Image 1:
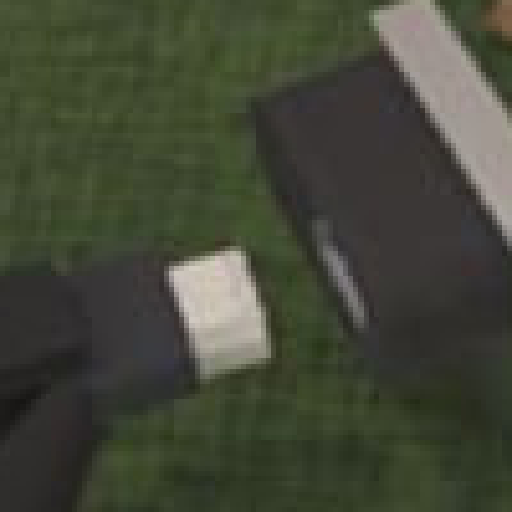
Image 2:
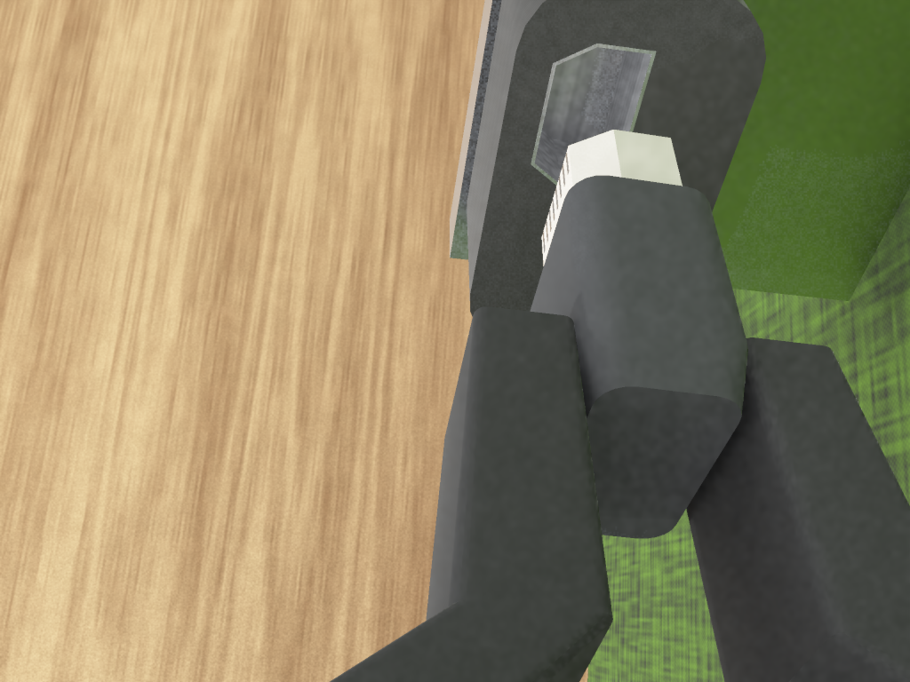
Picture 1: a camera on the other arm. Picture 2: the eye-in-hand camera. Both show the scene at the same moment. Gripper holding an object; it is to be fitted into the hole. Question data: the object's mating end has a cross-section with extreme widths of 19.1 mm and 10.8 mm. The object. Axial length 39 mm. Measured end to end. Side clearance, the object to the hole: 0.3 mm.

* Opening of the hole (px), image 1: [339, 270]
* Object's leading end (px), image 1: [253, 296]
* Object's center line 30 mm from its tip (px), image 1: [87, 346]
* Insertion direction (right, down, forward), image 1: [0.90, -0.38, 0.23]
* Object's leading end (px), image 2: [599, 198]
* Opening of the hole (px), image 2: [587, 121]
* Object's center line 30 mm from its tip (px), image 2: [626, 395]
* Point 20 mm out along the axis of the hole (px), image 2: [609, 205]
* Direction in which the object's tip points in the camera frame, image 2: [0.02, -0.73, 0.69]
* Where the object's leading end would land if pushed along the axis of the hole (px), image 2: [584, 134]
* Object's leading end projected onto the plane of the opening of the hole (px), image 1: [334, 262]

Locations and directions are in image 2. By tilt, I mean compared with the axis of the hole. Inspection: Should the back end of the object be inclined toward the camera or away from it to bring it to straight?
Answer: The back end should be inclined 5° toward the camera.

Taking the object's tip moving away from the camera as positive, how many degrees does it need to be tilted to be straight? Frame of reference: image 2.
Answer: 5°

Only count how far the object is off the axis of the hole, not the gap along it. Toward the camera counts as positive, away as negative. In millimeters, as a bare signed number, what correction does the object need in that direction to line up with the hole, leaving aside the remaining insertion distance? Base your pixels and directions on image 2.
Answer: 1.7

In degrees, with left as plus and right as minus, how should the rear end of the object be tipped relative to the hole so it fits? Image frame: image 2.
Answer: -3°

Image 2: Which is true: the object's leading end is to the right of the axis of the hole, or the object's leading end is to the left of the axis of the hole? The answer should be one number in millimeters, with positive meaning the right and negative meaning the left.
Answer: -0.9

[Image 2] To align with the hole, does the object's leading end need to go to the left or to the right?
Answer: Right

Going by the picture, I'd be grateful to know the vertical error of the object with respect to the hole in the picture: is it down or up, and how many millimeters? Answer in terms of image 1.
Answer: Up, 1.6 mm

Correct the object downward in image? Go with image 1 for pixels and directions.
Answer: Yes
